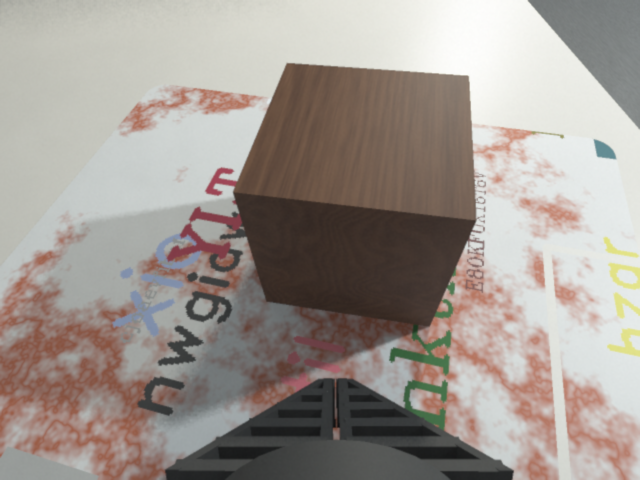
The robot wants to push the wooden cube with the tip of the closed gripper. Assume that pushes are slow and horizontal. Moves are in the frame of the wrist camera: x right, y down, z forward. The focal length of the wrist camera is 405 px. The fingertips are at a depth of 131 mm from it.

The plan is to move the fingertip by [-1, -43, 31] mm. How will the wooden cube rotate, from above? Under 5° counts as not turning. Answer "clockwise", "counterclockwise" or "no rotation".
clockwise

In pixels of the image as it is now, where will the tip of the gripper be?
[331, 248]

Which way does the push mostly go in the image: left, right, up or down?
up

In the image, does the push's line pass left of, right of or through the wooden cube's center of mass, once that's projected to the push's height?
Left of it

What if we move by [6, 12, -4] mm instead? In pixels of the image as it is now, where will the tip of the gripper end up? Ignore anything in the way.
[355, 425]

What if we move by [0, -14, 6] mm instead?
[334, 335]
